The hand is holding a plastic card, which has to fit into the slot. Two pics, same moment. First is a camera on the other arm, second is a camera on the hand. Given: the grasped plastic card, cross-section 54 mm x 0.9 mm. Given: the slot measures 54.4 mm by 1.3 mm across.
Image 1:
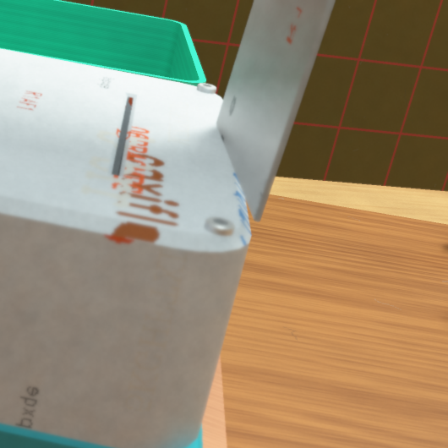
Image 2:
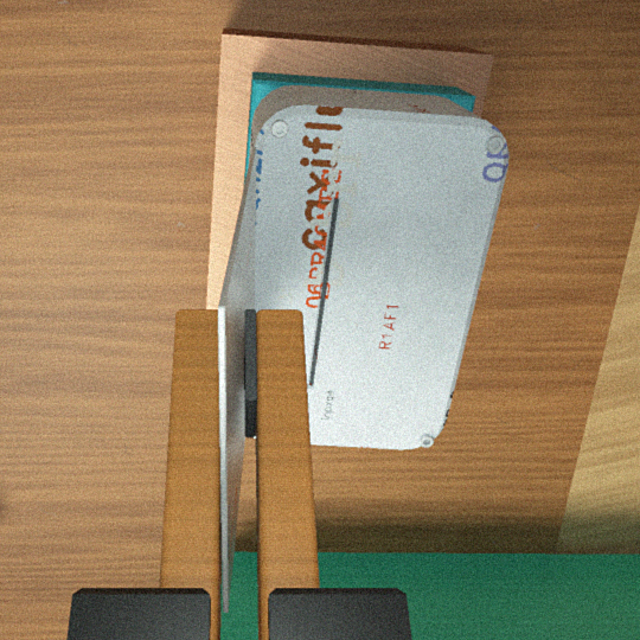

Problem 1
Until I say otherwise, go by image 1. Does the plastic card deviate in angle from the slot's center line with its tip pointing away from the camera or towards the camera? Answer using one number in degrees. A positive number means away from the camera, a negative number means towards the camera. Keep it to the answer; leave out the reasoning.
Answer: -1.1

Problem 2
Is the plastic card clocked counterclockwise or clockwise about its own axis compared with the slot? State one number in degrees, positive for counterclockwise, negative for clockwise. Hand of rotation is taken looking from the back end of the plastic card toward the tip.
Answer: 4.1

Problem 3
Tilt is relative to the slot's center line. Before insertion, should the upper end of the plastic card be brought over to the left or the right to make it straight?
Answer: left

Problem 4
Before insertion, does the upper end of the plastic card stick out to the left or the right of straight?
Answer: right

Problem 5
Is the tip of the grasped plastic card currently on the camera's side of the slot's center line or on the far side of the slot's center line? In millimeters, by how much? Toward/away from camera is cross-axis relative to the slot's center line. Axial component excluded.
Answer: camera's side, 10.7 mm

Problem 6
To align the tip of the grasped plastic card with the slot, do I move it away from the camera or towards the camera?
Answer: away

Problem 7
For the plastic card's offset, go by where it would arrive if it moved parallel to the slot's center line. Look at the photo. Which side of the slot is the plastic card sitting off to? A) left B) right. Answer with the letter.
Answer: B

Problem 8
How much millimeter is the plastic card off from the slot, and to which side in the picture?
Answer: 20.1 mm to the right

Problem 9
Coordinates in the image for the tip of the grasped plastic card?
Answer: (234, 166)

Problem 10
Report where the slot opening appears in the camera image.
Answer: (124, 128)

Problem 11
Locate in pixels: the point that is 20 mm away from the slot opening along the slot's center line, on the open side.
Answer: (146, 19)

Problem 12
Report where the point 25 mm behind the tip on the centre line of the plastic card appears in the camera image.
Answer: (281, 21)

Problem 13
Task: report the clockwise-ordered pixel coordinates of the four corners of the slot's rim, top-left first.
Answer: (127, 94), (134, 95), (120, 172), (111, 171)

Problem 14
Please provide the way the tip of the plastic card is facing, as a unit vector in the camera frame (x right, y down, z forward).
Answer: [-0.22, 0.90, 0.37]

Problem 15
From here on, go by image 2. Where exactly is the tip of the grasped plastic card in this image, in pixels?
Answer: (253, 252)

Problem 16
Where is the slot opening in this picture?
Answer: (323, 299)

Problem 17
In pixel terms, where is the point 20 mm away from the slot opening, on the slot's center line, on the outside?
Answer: (332, 334)

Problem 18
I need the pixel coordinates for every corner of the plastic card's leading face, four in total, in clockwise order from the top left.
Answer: (252, 152), (256, 152), (254, 340), (251, 340)

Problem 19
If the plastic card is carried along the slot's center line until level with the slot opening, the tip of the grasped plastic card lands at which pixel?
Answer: (253, 252)

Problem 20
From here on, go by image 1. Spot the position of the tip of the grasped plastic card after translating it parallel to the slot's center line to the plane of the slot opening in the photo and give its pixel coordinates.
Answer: (233, 169)

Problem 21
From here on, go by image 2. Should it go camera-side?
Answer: No.

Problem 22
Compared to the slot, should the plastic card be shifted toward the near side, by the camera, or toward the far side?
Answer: Toward the far side, 16.4 mm.

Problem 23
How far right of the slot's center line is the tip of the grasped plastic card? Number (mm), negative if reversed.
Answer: -15.8
